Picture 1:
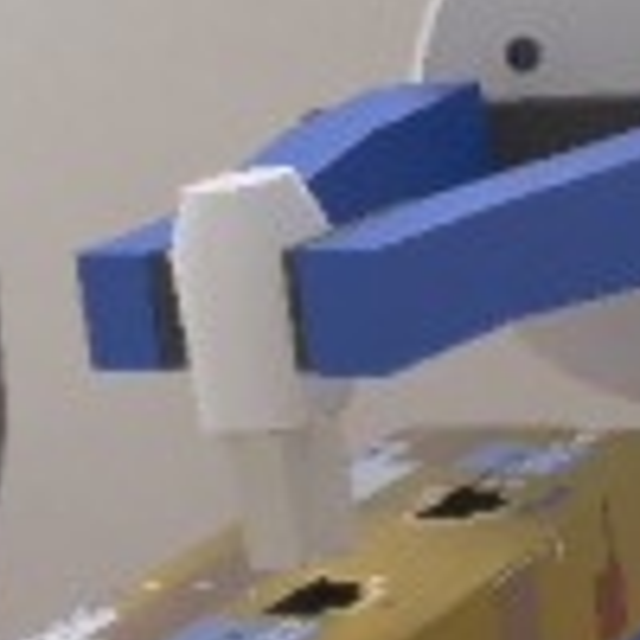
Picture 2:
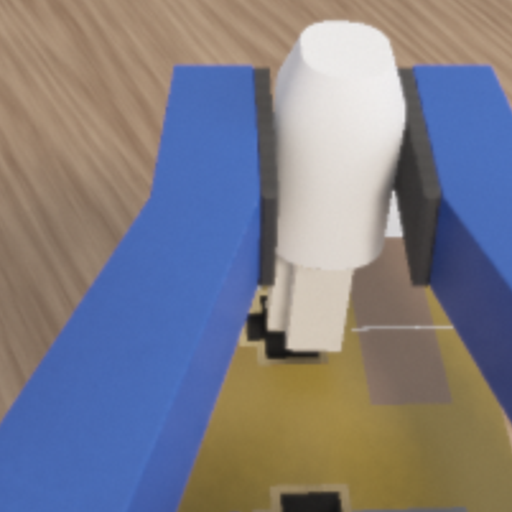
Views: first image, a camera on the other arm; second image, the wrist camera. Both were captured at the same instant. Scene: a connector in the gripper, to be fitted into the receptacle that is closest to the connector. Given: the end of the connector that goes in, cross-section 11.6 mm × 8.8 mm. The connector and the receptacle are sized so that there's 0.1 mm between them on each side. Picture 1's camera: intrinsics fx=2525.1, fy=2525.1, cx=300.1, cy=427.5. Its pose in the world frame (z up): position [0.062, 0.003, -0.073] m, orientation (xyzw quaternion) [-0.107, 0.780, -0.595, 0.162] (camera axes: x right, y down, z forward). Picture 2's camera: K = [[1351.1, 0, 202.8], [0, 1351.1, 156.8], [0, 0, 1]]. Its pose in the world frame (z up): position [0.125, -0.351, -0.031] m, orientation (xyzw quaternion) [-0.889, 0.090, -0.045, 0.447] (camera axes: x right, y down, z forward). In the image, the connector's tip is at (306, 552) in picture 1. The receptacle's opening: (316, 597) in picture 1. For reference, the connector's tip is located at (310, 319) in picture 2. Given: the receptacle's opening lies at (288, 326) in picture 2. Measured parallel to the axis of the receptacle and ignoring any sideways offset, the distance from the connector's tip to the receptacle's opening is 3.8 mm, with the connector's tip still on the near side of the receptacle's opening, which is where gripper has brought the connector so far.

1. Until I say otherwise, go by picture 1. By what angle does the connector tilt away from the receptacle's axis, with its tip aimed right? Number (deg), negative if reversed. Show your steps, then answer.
Tip at (306, 552)
30 mm back along its center line: (256, 275)
If it were straight, that would be at (270, 274)
The difference has a component of 13.8 px left
At about 9.75 px/mm, that's 13.8 / 9.75 = 1.4 mm
Its top leans asin(1.4 / 30) = 3° that way, so its tip points right
=> 3
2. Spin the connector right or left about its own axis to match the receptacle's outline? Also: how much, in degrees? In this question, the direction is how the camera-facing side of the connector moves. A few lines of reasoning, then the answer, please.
Across its tip, its midline runs from (272, 552) to (341, 553)
Matched to the receptacle, that would run from (271, 553) to (342, 552)
So it's rolled about 2° left
=> Right, 2°
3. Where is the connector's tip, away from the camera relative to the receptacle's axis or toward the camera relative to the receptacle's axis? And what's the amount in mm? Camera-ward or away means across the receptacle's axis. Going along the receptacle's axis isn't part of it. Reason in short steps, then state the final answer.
Picture 1: tip at (306, 552), receptacle at (316, 597)
Picture 2: tip at (310, 319), receptacle at (288, 326)
Let g be the gap along the axis, d the offset away from picture 1's camera, and s the offset to the right in picture 1
s ≈ -0.4 mm
In picture 1 it looks 4.7 mm out along the axis: 0.95 g + 0.3 d = 4.7
In picture 2 it looks 1.0 mm out along the axis: 0.72 g - 0.53 d - 0.44 s = 1.0
Solving: g = 3.8 mm, d = 3.6 mm
=> Away, 3.6 mm
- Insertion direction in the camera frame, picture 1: [0.13, 0.96, 0.24]
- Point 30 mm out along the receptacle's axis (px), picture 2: (298, 138)
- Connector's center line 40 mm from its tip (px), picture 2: (346, 49)
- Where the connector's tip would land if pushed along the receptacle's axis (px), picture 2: (309, 341)
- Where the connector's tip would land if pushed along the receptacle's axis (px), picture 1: (311, 587)
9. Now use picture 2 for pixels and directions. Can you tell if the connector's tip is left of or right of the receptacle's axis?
Right
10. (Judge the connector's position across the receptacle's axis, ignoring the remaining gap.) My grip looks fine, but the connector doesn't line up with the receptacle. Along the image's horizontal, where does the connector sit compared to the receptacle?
To the right of it.
